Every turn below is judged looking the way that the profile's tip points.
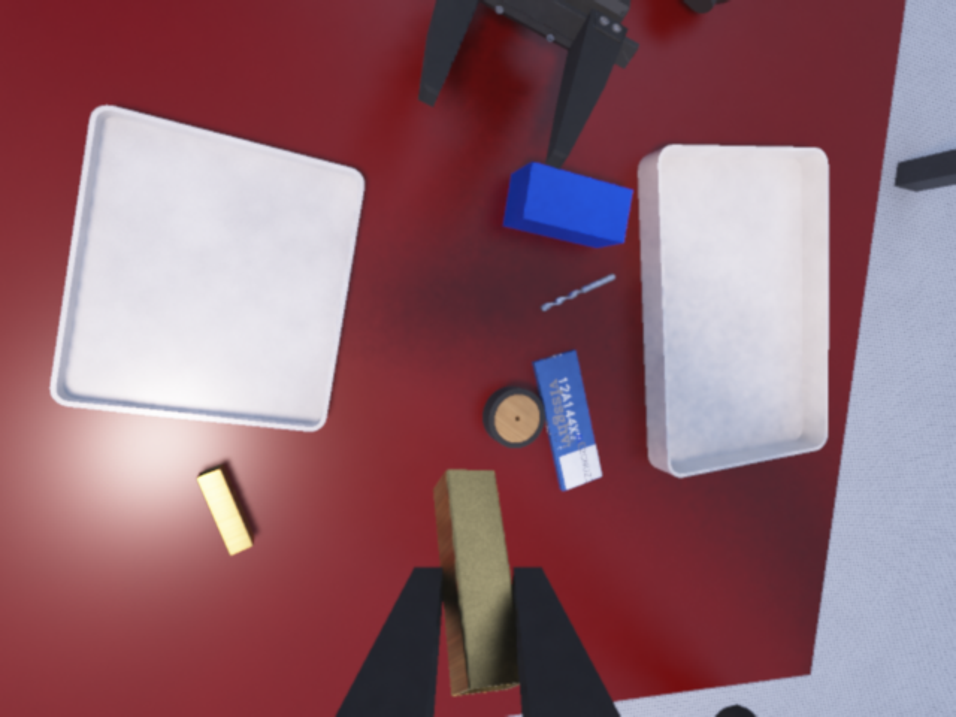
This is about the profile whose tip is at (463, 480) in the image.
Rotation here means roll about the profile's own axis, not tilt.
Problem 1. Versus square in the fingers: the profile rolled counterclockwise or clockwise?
clockwise
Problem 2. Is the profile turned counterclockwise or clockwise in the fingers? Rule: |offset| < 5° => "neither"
clockwise
